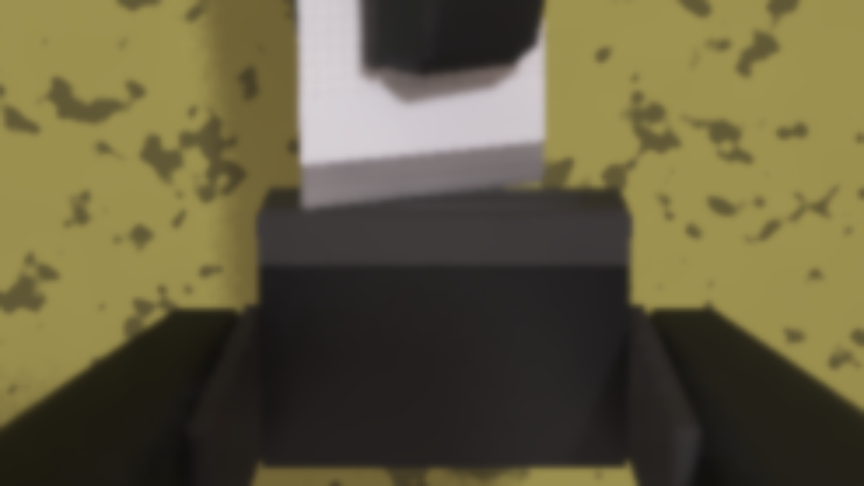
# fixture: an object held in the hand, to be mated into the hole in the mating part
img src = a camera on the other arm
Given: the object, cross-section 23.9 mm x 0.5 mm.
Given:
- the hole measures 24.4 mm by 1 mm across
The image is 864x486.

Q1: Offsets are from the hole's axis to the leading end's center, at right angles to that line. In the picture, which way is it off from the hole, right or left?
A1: left
